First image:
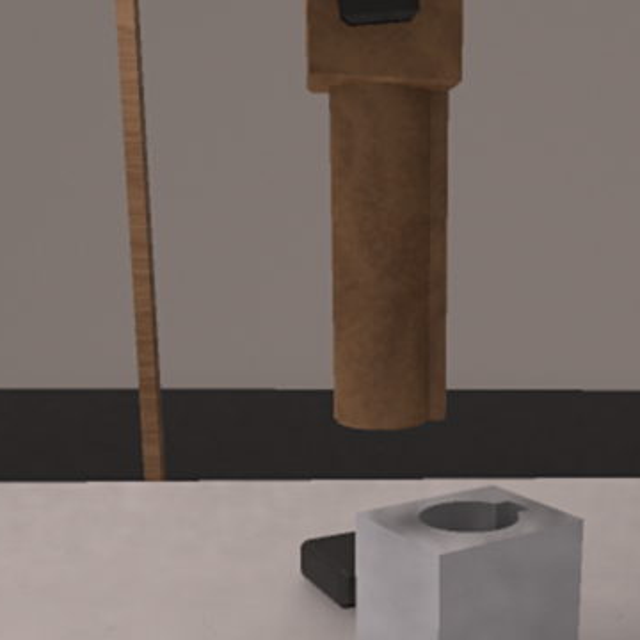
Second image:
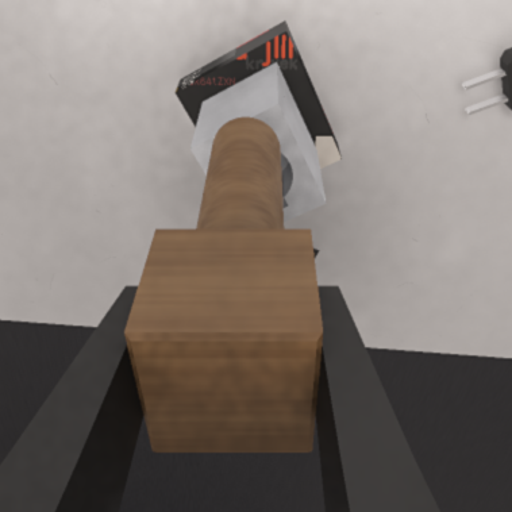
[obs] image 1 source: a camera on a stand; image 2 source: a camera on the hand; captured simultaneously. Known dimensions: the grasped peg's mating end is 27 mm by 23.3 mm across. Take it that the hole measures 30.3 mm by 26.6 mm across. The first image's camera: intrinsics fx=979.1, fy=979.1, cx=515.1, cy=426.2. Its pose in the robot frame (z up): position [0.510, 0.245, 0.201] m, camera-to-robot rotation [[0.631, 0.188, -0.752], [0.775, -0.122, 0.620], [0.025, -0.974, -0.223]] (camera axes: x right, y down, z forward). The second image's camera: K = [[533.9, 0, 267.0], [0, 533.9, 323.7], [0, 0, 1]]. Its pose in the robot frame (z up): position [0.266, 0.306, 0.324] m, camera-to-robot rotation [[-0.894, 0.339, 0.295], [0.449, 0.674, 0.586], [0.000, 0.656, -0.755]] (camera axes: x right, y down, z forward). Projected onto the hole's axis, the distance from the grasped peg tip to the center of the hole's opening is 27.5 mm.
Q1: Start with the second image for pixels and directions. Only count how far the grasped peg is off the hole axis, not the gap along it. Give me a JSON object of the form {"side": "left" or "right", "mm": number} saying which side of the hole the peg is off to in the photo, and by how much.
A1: {"side": "left", "mm": 5.7}

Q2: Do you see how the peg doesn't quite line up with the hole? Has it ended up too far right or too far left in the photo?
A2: It's ended up too far left.

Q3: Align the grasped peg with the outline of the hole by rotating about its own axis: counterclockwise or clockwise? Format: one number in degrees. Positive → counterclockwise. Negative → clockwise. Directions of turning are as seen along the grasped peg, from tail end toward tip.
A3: 27

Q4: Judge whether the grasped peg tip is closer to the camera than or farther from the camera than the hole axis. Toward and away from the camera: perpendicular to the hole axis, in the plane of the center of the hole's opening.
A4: Closer

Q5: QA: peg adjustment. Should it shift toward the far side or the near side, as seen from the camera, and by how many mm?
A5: Far side, 22.7 mm
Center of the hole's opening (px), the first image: x=469, y=516
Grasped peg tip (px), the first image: x=382, y=419
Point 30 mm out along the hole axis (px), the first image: x=471, y=404
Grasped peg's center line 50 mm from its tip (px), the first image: x=381, y=213
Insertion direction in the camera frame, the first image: [-0.02, 0.97, 0.22]
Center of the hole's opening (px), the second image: x=260, y=177
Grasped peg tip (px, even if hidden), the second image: x=246, y=150
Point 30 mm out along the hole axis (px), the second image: x=259, y=213
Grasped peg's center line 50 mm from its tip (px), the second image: x=240, y=225
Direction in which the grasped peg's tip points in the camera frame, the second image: [0.00, -0.66, 0.75]
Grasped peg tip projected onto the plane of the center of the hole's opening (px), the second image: x=248, y=120
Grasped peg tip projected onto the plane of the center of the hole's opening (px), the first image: x=382, y=525
